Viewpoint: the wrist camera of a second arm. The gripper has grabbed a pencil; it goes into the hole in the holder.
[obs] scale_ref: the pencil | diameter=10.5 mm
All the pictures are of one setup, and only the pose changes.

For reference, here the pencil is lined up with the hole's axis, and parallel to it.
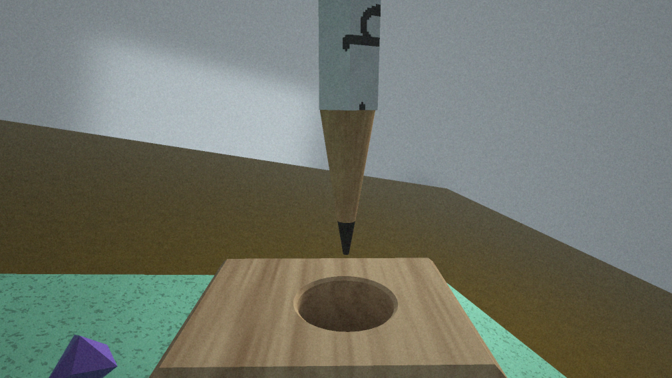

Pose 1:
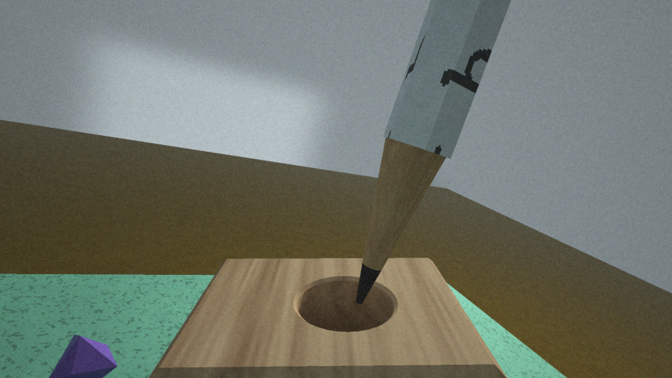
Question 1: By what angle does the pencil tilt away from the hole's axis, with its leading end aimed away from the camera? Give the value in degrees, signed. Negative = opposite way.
-5
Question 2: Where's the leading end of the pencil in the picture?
x=358, y=302

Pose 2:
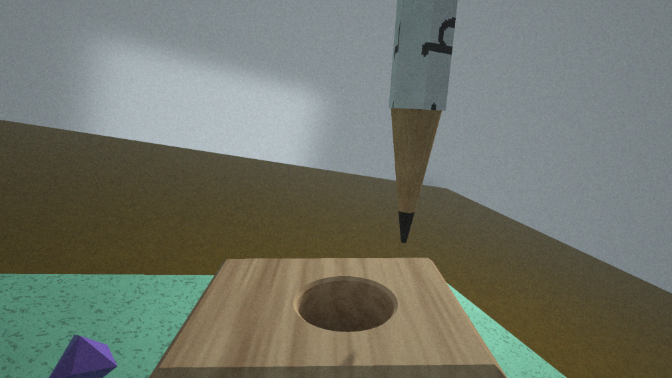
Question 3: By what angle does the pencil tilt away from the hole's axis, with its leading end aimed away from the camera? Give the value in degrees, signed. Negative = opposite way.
-2
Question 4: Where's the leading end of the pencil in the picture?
x=403, y=242

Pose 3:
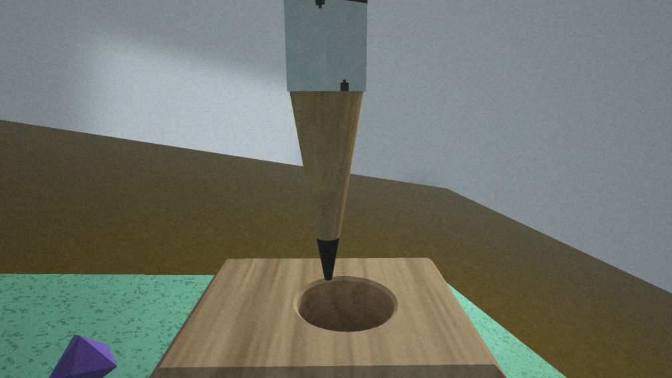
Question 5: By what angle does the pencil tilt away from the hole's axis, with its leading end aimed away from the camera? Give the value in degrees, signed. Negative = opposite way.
1
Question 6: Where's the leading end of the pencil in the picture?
x=328, y=278

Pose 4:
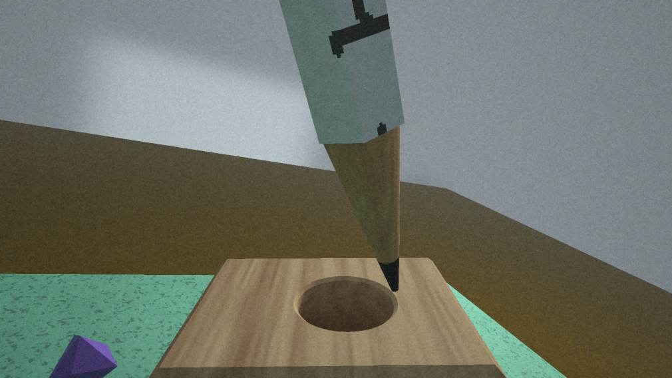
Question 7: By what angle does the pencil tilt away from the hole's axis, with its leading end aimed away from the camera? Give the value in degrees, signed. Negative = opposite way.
17
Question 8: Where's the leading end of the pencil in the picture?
x=394, y=289

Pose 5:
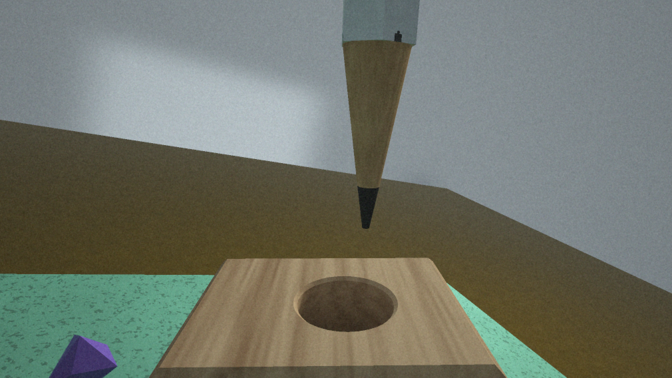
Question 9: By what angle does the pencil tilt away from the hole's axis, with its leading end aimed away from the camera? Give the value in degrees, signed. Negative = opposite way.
0
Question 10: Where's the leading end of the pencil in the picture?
x=365, y=227

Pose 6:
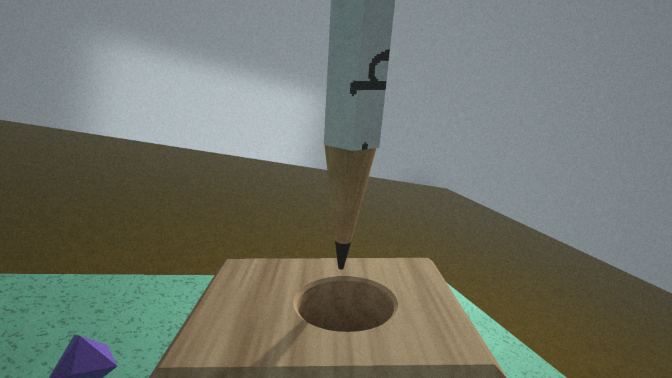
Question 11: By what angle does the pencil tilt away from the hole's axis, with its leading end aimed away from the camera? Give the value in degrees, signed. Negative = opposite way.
8
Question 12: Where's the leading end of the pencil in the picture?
x=340, y=268

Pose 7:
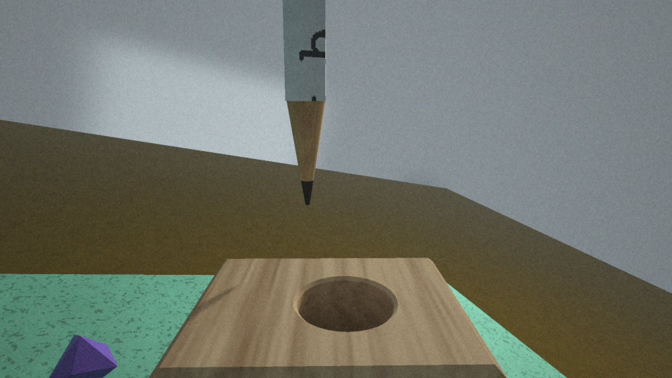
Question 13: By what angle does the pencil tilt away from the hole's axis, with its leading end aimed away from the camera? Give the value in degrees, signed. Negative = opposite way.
0
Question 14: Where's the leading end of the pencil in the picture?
x=307, y=204
